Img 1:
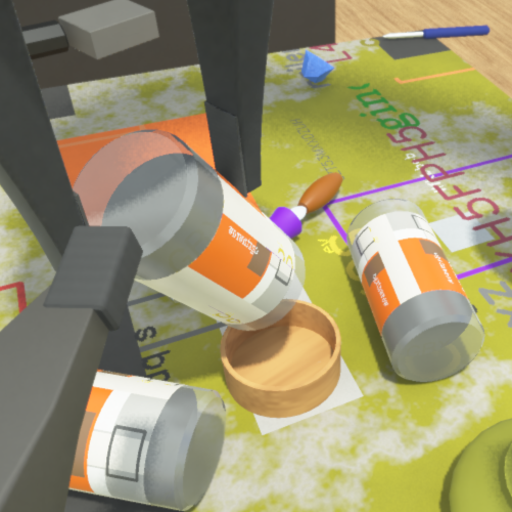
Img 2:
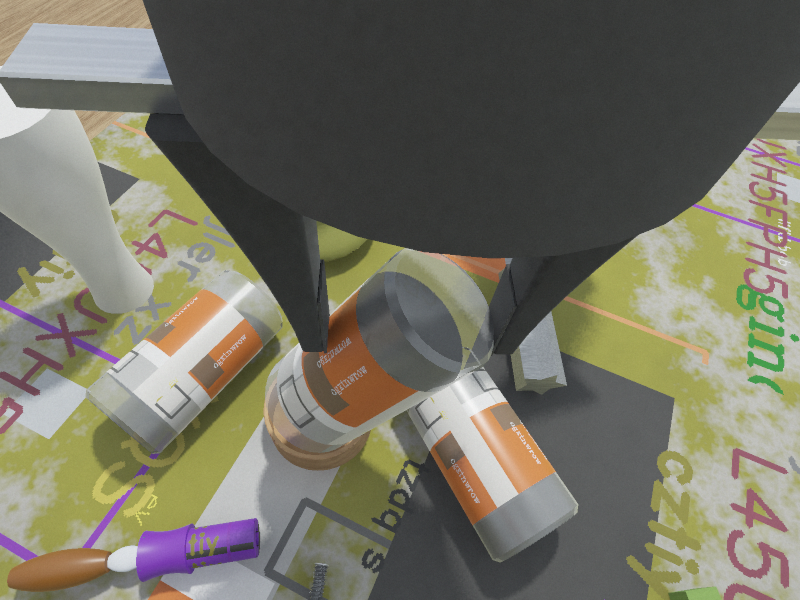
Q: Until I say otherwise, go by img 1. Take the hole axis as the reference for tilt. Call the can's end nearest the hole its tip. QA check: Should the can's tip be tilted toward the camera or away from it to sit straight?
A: The tip should be tilted 24° toward the camera.
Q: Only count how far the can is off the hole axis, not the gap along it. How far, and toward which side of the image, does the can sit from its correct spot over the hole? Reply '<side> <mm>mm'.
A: left 6mm
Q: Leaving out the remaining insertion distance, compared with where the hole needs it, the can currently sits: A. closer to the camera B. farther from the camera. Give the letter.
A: B
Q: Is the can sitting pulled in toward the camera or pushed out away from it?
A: Pushed out away from the camera, 7 mm.
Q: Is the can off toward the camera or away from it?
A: away
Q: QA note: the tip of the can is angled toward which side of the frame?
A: Right
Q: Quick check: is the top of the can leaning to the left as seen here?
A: Yes.
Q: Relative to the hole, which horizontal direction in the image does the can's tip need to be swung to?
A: Left
